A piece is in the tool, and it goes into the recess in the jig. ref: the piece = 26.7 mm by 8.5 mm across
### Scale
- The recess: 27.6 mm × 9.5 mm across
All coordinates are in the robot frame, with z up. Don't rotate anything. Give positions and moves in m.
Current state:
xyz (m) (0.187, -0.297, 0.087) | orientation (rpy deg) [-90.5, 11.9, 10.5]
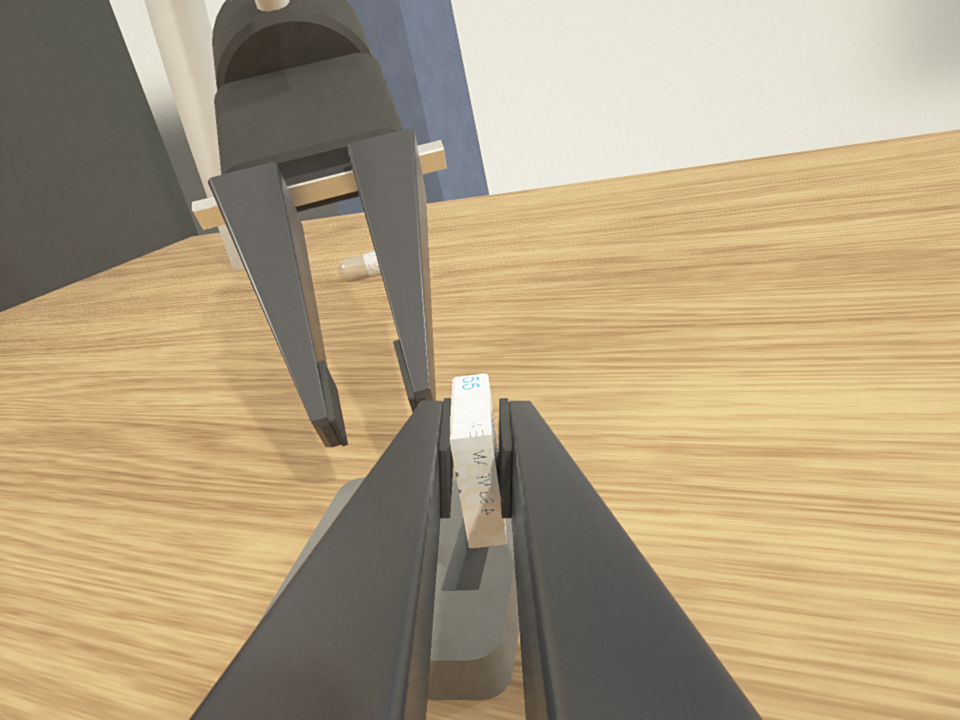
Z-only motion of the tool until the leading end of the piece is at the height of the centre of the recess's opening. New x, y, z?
(0.187, -0.297, 0.073)

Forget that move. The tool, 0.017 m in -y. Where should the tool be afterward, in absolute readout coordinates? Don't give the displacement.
(0.187, -0.314, 0.087)
